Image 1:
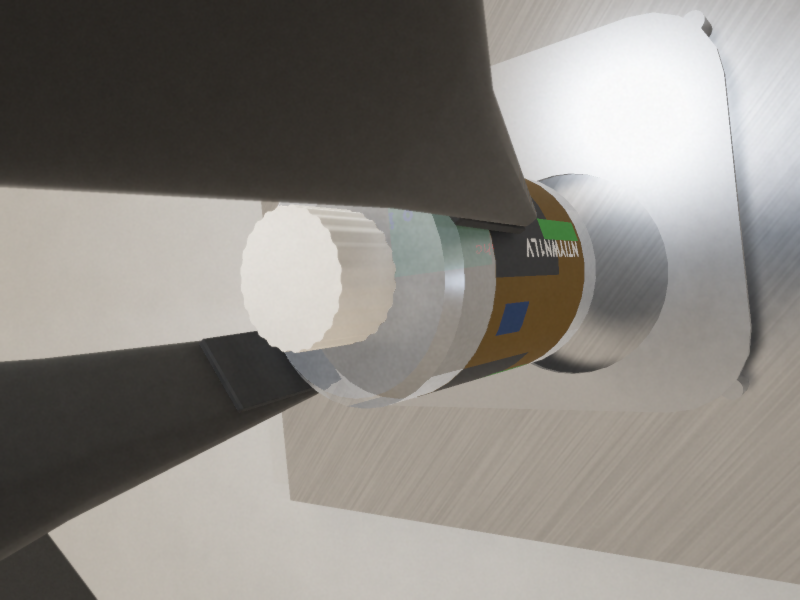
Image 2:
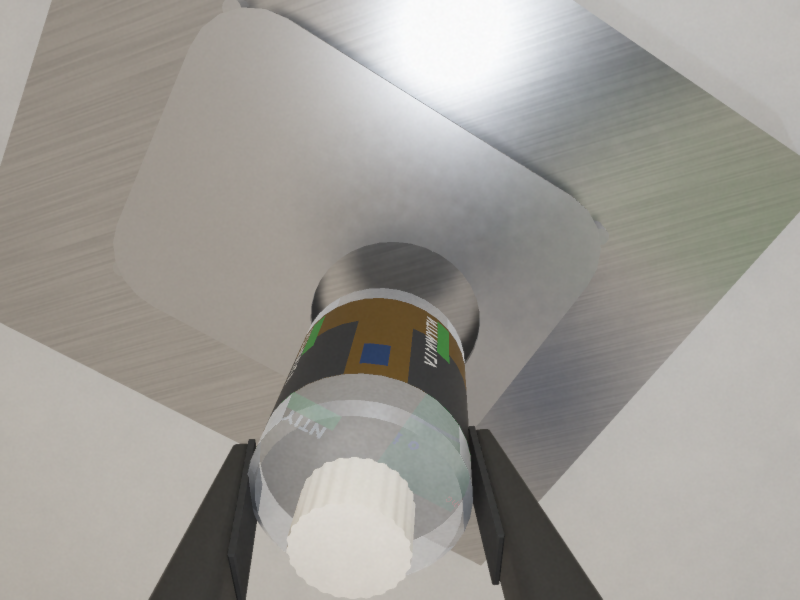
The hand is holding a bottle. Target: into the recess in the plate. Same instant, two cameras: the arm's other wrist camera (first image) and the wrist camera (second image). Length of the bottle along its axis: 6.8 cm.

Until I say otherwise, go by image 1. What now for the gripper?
It's lined up and straight, so guide it straight in.
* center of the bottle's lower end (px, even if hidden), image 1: (507, 271)
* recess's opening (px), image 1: (563, 274)
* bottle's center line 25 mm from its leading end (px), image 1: (448, 273)
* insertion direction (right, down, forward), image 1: [0.61, -0.05, 0.79]
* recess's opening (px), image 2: (394, 322)
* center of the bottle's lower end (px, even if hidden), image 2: (383, 359)
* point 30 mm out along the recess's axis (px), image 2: (386, 371)
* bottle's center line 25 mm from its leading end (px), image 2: (374, 411)
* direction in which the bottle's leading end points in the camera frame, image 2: [0.06, -0.40, 0.92]
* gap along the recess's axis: 27.4 mm
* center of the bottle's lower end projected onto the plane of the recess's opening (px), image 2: (391, 316)
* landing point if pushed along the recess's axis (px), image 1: (556, 269)
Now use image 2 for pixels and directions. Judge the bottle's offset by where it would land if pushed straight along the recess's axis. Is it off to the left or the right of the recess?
left
